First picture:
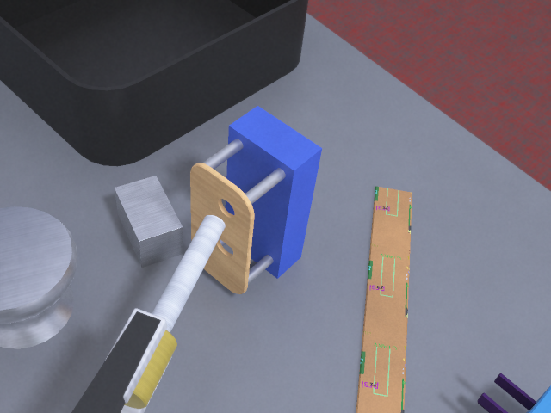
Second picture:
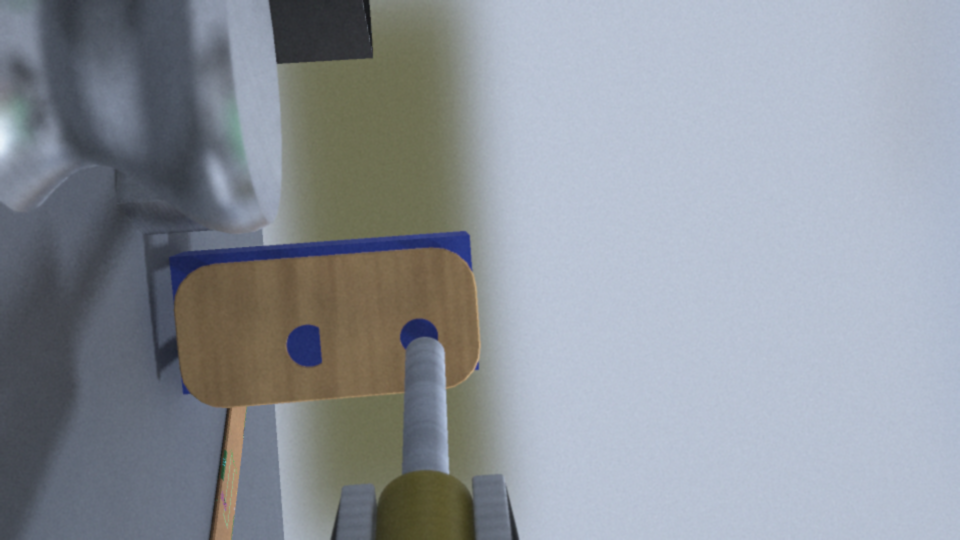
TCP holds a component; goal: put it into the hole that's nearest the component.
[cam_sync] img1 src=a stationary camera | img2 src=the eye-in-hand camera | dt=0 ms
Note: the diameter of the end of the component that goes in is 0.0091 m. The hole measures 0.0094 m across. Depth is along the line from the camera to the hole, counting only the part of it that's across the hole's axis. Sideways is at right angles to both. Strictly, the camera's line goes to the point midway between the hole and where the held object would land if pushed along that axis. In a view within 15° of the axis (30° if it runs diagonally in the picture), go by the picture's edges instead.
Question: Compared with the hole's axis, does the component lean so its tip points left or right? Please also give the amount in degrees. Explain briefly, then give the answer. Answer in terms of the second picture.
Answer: Tip at (424, 353)
50 mm back along its center line: (425, 494)
If it were straight, that would be at (431, 404)
The difference has a component of 6.0 px left
At about 5.4 px/mm, that's 6.0 / 5.4 = 1.1 mm
Its tail end leans asin(1.1 / 50) = 1° that way, so its tip points right
=> Right, 1°

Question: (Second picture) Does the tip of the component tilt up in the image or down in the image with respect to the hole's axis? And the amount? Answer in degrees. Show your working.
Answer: Tip at (424, 353)
50 mm back along its center line: (425, 494)
If it were straight, that would be at (431, 404)
The difference has a component of 95.1 px down in the image
At about 5.27 px/mm, that's 95.1 / 5.27 = 18.0 mm
Its tail end leans asin(18.0 / 50) = 21° that way, so its tip points up in the image
=> Up, 21°

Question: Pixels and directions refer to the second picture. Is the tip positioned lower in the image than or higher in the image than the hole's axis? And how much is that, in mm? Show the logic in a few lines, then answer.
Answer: Tip at (424, 353), hole at (419, 337)
Gap along the axis ≈ 9.2 mm
Pushed straight in, it lands at (424, 346)
Its miss has a component of 9.4 px down in the image
Scale that way ≈ 4.07 px/mm
Offset = 9.4 / 4.07 = 2.3 mm
=> Lower, 2.3 mm
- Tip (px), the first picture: (214, 222)
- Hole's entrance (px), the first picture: (226, 208)
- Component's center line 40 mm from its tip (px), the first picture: (171, 303)
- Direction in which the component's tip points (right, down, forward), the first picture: [0.35, -0.73, 0.59]
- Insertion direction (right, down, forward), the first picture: [0.66, -0.54, 0.53]
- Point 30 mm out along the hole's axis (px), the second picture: (421, 361)
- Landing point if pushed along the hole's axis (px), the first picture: (230, 209)

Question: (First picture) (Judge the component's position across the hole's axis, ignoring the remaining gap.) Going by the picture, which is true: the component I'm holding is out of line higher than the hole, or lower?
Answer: lower

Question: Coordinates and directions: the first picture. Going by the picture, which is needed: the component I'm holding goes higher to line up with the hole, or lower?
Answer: higher
